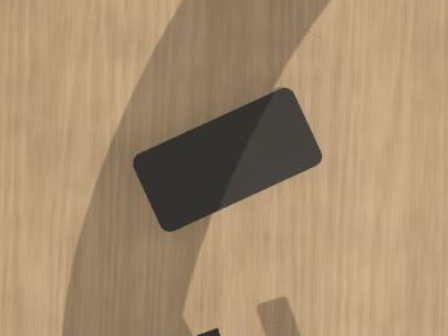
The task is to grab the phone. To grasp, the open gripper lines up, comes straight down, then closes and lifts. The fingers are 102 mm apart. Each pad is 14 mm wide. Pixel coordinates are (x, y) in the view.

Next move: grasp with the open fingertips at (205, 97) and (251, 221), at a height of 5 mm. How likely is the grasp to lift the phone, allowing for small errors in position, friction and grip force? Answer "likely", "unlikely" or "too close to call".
likely
